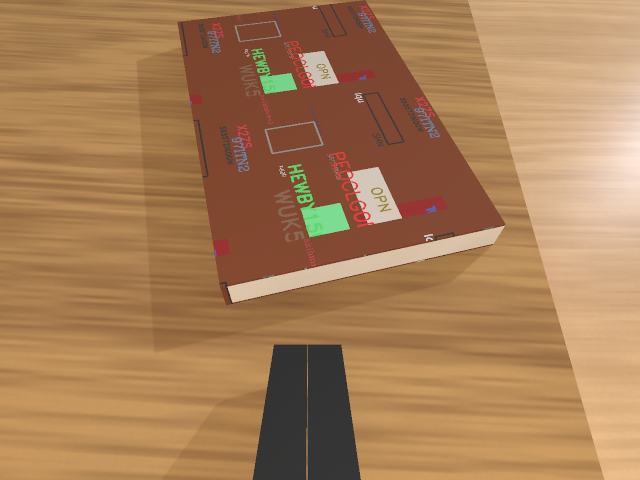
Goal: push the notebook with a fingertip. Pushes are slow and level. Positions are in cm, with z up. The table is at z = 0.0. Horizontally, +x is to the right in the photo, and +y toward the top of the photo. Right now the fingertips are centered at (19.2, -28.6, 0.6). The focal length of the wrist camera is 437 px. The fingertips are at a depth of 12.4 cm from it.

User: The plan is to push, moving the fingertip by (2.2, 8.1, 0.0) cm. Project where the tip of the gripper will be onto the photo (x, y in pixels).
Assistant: (366, 157)

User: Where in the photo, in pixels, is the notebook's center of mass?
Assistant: (311, 117)

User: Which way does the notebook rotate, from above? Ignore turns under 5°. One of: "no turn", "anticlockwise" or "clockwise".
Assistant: anticlockwise
